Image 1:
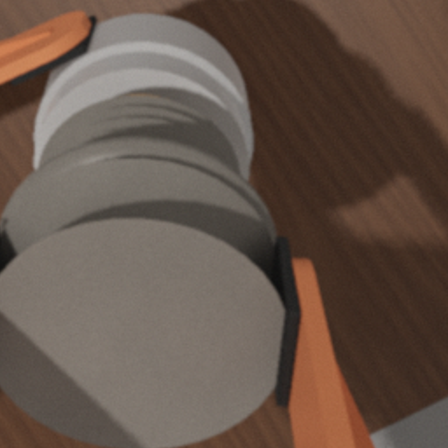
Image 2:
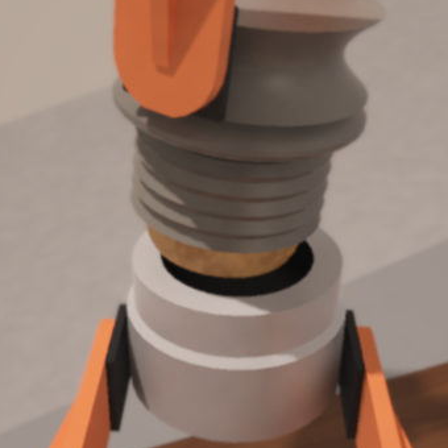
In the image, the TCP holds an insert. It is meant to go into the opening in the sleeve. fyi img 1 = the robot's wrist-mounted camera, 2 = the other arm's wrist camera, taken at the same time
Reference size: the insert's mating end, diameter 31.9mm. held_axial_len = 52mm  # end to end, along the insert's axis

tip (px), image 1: (139, 159)
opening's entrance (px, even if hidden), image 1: (140, 168)
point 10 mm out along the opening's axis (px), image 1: (138, 191)
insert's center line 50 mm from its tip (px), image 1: (133, 333)
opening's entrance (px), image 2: (237, 253)
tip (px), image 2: (221, 235)
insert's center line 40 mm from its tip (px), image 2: (245, 55)
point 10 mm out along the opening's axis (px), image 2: (238, 211)
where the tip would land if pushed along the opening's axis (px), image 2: (221, 249)
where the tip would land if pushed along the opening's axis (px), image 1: (139, 151)

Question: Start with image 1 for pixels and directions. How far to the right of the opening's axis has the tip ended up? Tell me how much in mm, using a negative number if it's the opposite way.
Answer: -0.5

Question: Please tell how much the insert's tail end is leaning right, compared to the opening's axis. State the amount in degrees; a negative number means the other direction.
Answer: 1.5

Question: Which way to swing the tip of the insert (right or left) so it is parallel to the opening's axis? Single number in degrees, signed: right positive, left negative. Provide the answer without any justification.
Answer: 1.5

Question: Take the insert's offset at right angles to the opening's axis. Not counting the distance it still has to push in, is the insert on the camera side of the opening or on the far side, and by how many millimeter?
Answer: On the camera side, 3.7 mm.

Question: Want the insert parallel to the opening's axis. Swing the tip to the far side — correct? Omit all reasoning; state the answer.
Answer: yes

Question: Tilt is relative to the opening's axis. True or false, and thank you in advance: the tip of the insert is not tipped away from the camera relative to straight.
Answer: True

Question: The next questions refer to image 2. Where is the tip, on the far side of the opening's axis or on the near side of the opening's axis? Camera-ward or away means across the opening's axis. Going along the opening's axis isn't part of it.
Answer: far side

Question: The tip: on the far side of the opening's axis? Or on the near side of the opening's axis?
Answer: far side
